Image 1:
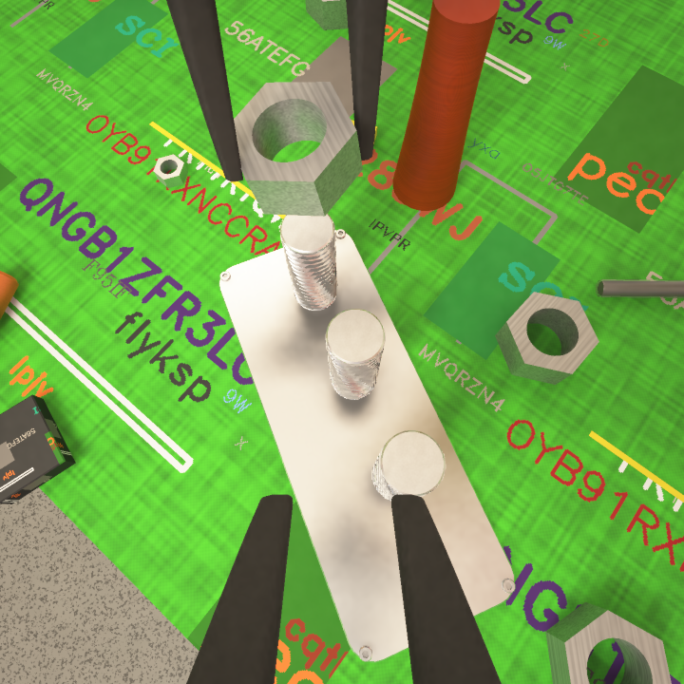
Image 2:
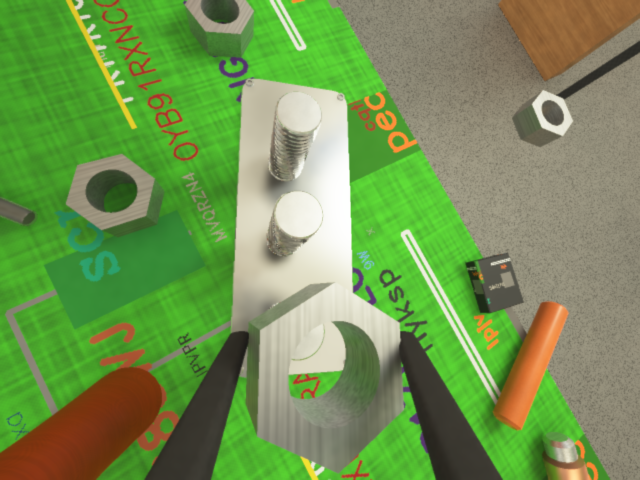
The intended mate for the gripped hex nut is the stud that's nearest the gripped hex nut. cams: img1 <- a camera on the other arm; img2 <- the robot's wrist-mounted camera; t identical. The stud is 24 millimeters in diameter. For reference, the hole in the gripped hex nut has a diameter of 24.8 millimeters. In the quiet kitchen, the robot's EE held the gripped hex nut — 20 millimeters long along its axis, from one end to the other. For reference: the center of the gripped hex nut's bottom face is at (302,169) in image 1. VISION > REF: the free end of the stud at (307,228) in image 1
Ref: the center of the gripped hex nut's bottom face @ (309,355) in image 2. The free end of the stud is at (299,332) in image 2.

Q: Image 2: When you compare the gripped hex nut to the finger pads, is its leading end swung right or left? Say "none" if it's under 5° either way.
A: Left
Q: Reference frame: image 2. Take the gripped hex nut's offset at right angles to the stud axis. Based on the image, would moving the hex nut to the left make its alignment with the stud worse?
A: Yes
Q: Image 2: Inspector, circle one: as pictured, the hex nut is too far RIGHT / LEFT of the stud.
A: Left
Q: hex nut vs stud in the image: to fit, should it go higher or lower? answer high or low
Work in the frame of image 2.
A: high
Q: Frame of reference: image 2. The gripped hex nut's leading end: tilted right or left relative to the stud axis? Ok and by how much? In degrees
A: Left, 8°
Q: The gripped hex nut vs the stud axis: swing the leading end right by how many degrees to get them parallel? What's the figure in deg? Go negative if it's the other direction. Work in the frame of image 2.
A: 8
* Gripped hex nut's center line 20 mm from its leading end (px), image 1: (289,130)
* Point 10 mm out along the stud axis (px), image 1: (305,214)
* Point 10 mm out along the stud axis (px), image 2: (303,335)
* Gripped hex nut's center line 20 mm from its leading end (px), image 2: (336,372)
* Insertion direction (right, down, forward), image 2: [-0.23, 0.18, 0.95]
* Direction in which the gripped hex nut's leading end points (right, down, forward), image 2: [-0.36, 0.17, 0.92]
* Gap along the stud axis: 33.3 mm
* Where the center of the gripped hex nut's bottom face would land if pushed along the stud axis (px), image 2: (294,340)
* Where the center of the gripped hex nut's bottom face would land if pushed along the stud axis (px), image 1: (309,220)
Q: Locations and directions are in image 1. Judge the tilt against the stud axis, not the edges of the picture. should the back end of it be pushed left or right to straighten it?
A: right
